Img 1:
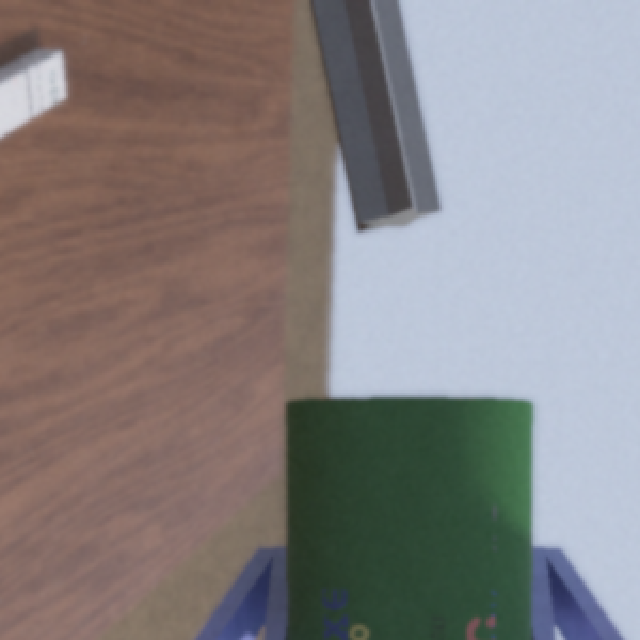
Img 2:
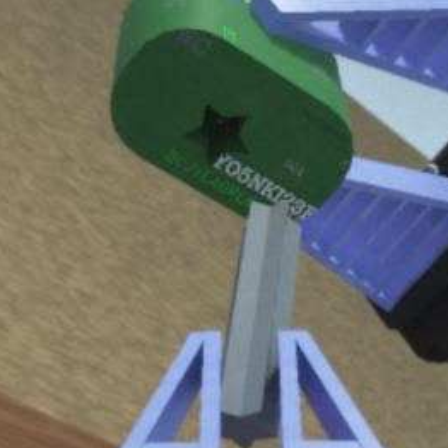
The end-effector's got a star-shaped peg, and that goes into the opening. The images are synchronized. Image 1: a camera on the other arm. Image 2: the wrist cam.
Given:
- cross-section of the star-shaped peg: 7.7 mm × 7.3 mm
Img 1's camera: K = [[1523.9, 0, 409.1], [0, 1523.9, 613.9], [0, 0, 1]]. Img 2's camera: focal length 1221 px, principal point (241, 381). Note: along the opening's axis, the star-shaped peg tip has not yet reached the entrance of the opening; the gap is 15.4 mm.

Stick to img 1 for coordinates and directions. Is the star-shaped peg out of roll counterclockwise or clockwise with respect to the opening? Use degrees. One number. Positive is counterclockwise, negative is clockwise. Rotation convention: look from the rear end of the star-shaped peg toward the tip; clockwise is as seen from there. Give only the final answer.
+22
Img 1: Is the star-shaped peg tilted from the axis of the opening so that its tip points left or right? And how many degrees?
12° right
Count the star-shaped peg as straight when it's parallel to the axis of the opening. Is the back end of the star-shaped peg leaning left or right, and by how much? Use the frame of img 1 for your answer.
Left, 12°
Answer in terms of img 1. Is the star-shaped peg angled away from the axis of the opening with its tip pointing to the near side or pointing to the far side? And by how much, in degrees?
1° to the near side
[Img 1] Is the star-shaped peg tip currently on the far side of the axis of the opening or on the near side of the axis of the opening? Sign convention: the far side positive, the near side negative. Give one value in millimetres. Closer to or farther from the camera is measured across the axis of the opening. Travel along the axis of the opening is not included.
-8
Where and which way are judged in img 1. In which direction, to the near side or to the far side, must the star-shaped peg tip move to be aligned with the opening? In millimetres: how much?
8 mm to the far side
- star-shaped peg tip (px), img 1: (395, 220)
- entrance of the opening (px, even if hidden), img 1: (393, 408)
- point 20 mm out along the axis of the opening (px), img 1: (393, 183)
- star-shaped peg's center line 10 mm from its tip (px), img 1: (371, 102)
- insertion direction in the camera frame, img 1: [0.00, 1.00, 0.08]
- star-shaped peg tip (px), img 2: (271, 220)
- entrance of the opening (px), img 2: (219, 135)
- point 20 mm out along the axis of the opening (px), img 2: (220, 211)
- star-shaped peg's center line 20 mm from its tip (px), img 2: (256, 329)
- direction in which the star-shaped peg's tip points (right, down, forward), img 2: [0.11, -0.74, 0.66]
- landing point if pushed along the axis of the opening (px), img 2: (266, 162)
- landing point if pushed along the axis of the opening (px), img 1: (395, 403)
